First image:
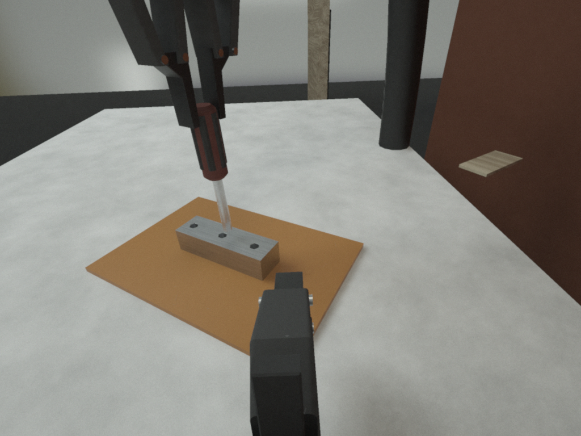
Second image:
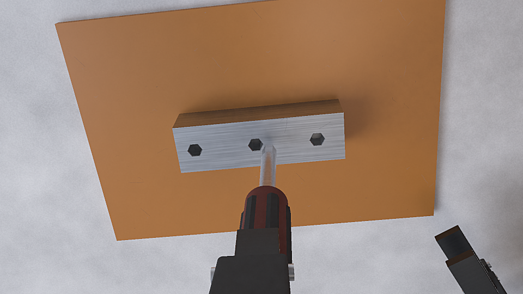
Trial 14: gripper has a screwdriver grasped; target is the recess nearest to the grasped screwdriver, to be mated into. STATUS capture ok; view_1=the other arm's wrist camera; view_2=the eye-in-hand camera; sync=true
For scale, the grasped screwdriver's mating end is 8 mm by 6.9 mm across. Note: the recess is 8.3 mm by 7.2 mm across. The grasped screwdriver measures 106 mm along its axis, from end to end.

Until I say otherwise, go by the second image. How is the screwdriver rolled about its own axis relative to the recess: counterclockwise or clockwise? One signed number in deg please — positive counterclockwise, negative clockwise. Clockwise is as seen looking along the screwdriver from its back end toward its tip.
-3

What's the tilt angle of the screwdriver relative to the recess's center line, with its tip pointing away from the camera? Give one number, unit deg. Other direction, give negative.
-1

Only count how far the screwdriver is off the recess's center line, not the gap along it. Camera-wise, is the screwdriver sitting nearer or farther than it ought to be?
nearer

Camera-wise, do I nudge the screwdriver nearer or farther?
farther
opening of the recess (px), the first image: [222, 235]
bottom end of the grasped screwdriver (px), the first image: [228, 229]
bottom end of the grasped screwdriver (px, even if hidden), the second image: [269, 150]
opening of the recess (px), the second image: [255, 144]
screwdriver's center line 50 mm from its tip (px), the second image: [266, 199]
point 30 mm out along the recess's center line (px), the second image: [254, 169]
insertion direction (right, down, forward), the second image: [0.01, -0.42, 0.91]
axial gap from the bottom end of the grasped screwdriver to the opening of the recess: 8.5 mm
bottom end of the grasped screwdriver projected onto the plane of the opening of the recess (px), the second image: [269, 143]
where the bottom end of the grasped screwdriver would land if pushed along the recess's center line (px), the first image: [229, 237]

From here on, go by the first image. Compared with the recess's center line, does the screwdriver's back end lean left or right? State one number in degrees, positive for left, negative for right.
2

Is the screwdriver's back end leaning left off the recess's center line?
yes
